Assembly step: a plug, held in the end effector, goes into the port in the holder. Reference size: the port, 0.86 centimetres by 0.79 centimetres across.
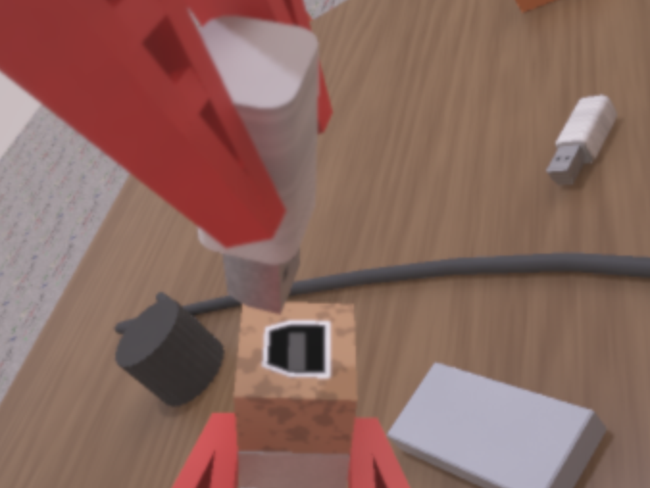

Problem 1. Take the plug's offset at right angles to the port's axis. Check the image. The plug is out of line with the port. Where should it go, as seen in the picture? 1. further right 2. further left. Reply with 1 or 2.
1
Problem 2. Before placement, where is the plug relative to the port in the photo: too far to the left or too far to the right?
It's too far to the left.
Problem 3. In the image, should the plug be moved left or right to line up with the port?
Right
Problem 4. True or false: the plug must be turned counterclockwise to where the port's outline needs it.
True
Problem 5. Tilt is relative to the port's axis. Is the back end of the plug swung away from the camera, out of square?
No
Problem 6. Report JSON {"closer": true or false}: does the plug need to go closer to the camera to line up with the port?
{"closer": true}
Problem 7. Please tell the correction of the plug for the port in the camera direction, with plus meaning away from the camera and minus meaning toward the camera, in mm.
-1 mm
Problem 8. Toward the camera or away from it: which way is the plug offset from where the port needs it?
Away
